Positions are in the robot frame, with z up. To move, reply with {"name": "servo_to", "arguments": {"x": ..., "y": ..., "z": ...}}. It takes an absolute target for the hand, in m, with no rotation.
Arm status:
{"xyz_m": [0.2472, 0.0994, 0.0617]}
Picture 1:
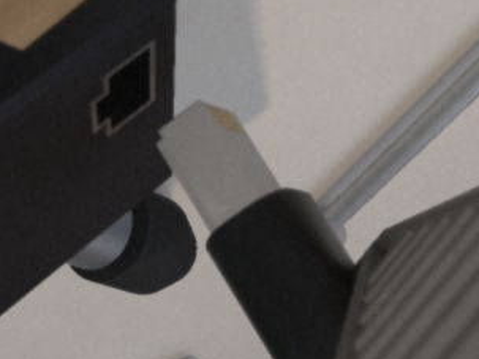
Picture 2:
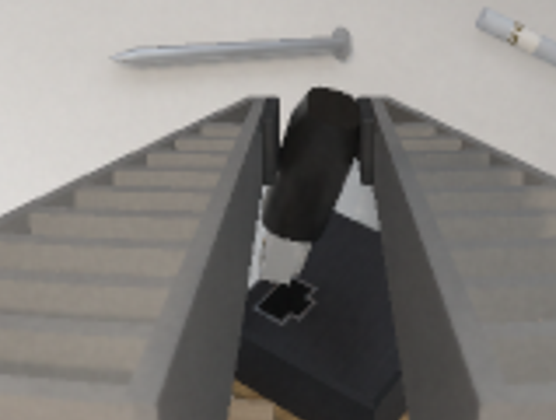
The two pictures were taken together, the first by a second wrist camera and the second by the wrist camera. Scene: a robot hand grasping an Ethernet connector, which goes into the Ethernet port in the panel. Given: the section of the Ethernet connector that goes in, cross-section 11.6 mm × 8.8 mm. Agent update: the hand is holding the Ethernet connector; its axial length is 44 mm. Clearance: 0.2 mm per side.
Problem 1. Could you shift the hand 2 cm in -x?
{"name": "servo_to", "arguments": {"x": 0.2272, "y": 0.0994, "z": 0.0617}}
